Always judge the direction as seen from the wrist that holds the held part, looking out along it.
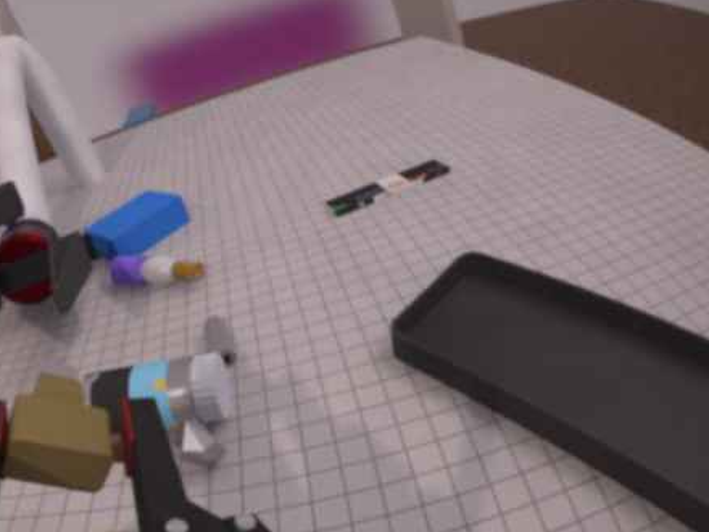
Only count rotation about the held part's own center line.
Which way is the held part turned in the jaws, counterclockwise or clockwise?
clockwise
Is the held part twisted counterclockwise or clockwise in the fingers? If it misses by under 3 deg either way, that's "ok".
clockwise
